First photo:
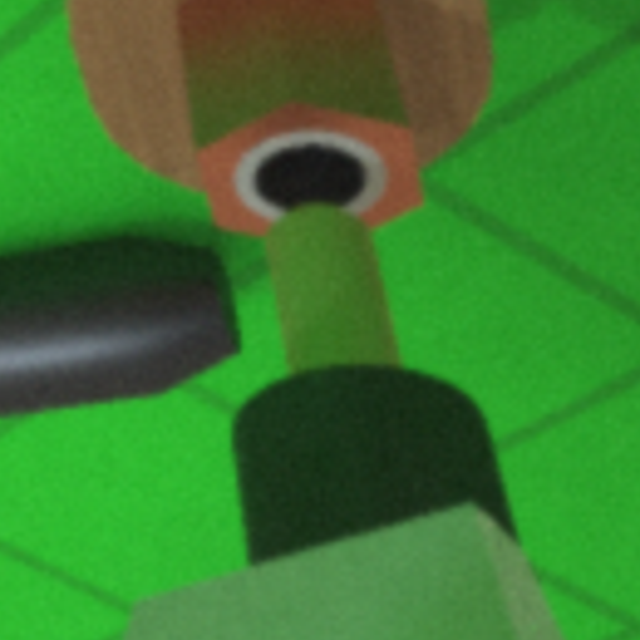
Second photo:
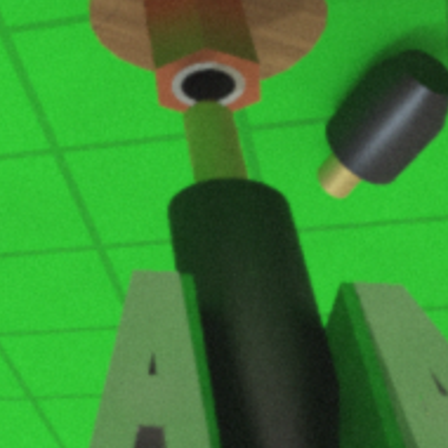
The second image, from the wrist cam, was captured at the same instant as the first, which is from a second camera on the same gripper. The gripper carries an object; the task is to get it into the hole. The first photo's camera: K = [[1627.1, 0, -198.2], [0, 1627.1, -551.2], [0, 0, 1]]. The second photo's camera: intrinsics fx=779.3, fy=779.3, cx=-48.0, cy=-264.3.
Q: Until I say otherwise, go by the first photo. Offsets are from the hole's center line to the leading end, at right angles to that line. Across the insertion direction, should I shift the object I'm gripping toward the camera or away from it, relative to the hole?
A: I should shift it away from the camera.
